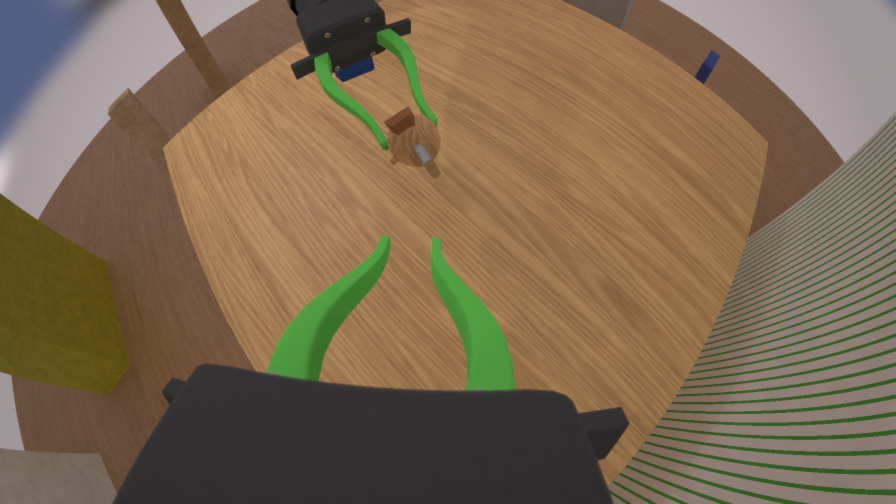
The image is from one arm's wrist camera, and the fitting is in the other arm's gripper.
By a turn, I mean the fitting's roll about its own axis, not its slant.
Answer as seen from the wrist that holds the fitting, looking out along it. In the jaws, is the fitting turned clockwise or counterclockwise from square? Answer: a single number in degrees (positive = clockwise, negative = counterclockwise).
16.1
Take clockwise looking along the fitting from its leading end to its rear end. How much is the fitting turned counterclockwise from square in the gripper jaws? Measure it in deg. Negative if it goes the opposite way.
16.1
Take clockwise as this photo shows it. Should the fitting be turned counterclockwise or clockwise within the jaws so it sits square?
clockwise
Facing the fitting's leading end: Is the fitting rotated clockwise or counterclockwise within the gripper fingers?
counterclockwise
